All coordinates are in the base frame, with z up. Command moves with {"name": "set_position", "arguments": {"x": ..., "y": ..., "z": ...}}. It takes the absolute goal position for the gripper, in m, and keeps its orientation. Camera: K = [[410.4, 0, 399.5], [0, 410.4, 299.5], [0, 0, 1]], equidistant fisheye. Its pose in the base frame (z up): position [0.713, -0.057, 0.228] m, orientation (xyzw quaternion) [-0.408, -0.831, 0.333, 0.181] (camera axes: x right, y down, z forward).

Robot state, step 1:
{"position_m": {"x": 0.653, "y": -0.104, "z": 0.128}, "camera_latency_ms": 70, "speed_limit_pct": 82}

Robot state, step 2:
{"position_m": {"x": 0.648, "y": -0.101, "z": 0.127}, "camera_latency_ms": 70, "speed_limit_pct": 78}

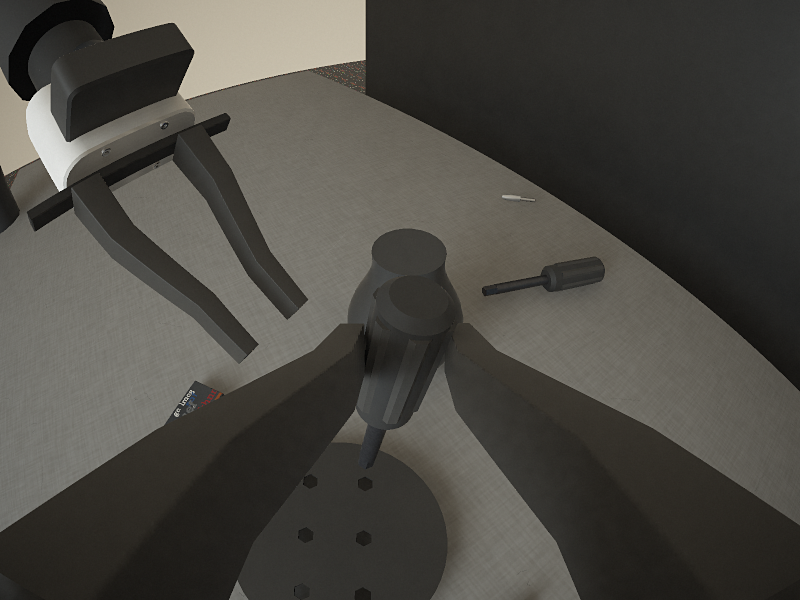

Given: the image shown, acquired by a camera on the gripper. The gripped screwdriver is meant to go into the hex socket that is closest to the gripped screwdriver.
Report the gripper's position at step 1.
{"x": 0.653, "y": -0.104, "z": 0.128}
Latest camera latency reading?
70 ms
